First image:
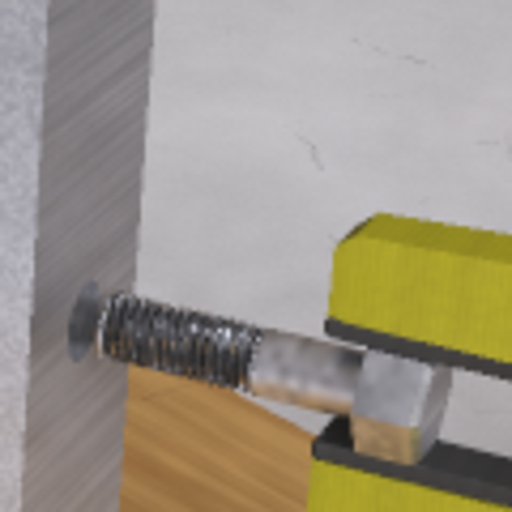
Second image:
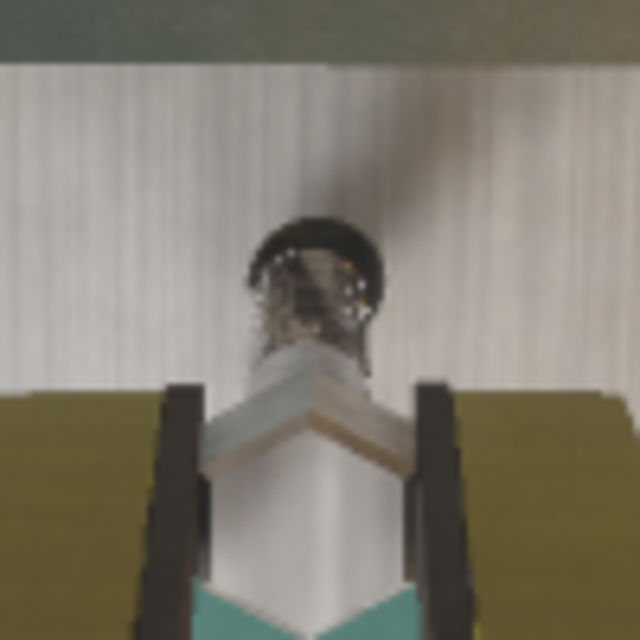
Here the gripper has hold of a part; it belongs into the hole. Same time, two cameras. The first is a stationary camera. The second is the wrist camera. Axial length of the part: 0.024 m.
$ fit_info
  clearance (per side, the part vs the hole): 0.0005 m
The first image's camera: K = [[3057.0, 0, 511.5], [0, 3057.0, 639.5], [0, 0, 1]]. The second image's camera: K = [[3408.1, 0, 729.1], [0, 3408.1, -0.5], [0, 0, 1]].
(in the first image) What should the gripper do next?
It's lined up and straight, so slide it straight in.
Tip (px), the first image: (109, 324)
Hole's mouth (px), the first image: (84, 321)
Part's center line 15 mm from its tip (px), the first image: (311, 373)
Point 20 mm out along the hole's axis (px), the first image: (353, 386)
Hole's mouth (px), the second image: (316, 281)
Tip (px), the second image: (308, 300)
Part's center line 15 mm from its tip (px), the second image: (307, 435)
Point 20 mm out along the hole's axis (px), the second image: (315, 461)
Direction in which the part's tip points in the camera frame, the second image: [-0.12, -0.26, 0.96]
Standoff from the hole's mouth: 2.0 mm
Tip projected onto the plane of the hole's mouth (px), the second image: (308, 285)
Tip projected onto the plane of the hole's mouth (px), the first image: (83, 317)

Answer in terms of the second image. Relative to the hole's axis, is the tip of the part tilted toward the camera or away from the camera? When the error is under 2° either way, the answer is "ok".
ok
